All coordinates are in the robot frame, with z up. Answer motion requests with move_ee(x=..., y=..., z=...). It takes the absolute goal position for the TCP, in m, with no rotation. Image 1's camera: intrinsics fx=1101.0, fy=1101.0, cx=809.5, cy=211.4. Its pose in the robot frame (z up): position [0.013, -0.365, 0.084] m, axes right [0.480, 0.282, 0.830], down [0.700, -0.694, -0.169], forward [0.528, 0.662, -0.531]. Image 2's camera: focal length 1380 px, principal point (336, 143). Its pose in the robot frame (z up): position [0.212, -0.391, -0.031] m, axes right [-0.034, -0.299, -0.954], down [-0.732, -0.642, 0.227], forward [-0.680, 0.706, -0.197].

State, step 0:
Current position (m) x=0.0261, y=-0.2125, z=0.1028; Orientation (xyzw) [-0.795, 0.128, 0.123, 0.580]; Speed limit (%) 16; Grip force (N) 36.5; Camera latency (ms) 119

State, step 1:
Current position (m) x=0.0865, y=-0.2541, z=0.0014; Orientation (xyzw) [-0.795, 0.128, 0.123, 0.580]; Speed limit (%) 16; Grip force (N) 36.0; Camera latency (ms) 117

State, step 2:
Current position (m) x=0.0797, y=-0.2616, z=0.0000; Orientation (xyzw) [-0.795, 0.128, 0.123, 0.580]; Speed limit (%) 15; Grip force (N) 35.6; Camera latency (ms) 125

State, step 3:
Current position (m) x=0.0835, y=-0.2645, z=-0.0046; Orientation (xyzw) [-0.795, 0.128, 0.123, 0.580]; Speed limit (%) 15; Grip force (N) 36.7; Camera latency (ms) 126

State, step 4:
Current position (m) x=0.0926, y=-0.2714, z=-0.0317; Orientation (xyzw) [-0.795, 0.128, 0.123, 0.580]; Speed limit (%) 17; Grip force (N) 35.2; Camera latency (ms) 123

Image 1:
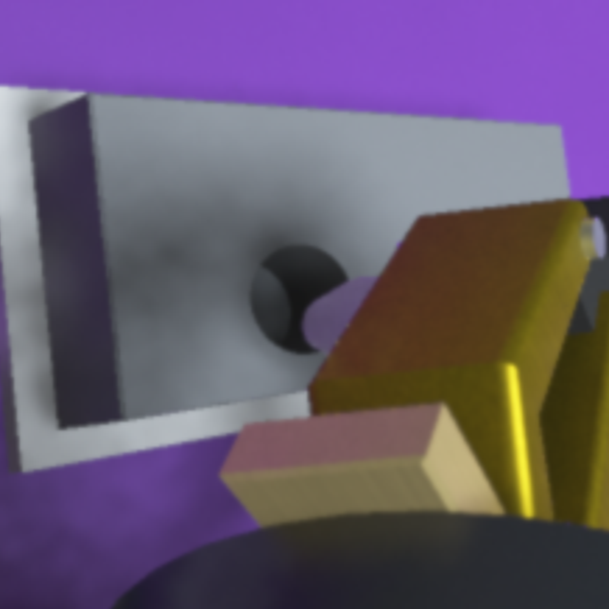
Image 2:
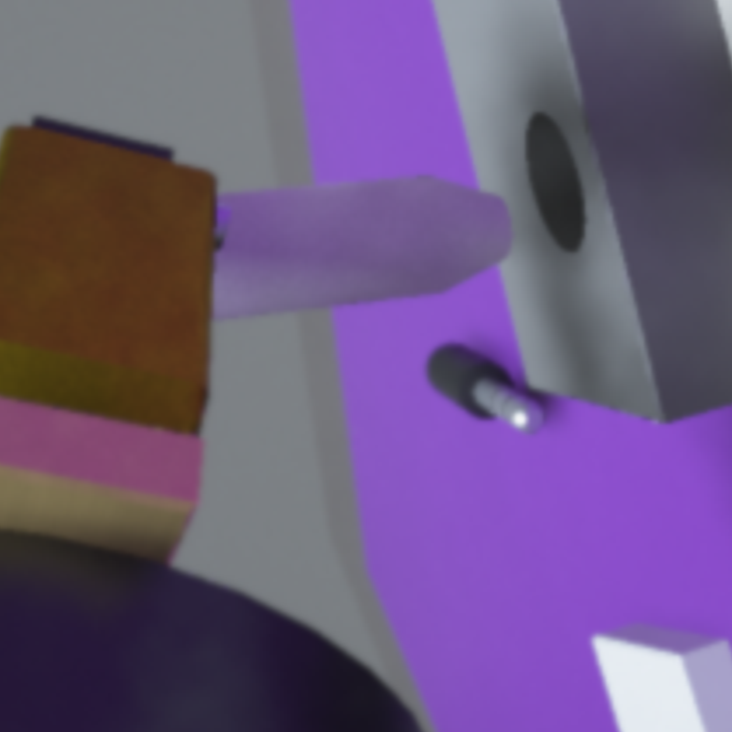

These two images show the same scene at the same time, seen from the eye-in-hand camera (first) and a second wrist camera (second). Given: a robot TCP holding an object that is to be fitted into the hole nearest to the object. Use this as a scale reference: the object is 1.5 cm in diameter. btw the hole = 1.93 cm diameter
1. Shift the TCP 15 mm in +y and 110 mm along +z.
move_ee(x=0.0926, y=-0.2564, z=0.0783)

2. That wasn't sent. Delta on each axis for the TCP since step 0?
x=0.0665, y=-0.0589, z=-0.1345
